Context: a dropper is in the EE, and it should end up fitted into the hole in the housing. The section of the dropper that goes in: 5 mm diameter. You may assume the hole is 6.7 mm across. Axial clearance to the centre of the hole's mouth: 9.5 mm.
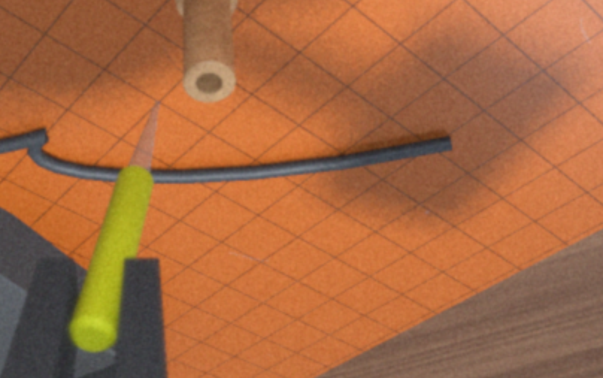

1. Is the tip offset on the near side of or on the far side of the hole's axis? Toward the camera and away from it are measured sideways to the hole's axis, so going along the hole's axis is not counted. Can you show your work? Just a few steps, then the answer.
Tip at (157,102), hole at (209,83)
Gap along the axis ≈ 9.5 mm
Pushed straight in, it lands at (158,76)
Its miss has a component of 7.0 px to the near side
Scale that way ≈ 3.18 px/mm
Offset = 7.0 / 3.18 = 2.2 mm
=> Near side
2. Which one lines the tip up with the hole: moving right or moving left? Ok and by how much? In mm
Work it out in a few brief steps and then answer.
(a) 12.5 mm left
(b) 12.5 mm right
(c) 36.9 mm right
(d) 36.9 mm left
Tip at (157,102), hole at (209,83)
Gap along the axis ≈ 9.5 mm
Pushed straight in, it lands at (158,76)
Its miss has a component of 50.9 px left
Scale that way ≈ 4.07 px/mm
Offset = 50.9 / 4.07 = 12.5 mm
=> b
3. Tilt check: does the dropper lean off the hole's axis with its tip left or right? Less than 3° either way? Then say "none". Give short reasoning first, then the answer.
Tip at (157,102)
50 mm back along its center line: (123,224)
If it were straight, that would be at (151,274)
The difference has a component of 26.1 px left
At about 5.27 px/mm, that's 26.1 / 5.27 = 5.0 mm
Its tail end leans asin(5.0 / 50) = 6° that way, so its tip points right
=> Right
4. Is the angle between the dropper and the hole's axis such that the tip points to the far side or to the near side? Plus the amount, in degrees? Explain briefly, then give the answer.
If it were straight, the dropper would be seen about 42° from end-on
It's seen about 28° from end-on
Its tail end leans 42 - 28 = 14° to the near side, so its tip points to the far side
=> 14° to the far side
